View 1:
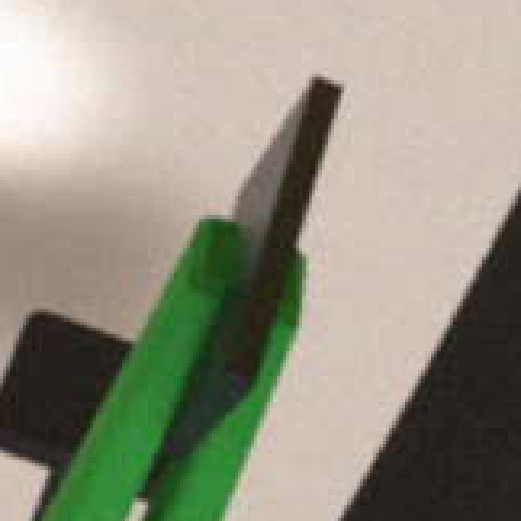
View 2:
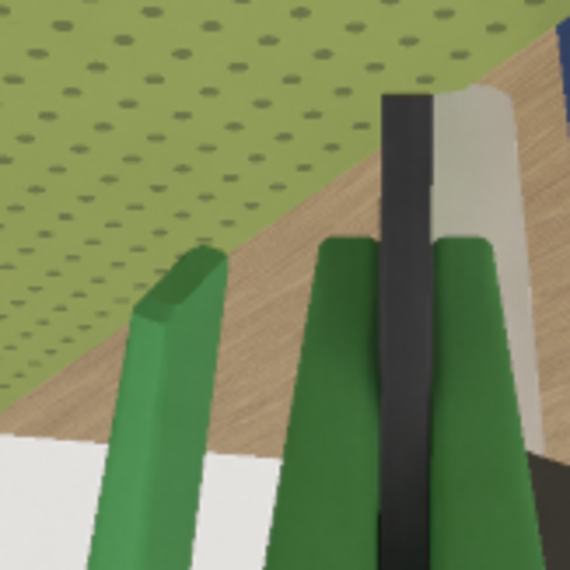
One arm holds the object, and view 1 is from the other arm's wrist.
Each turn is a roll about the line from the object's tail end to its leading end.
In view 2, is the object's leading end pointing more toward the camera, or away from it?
away
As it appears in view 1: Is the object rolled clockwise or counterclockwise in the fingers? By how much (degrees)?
0°
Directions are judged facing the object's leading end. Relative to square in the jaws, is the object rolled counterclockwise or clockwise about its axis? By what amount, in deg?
0°
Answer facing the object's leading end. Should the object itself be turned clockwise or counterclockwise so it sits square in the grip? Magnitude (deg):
0°
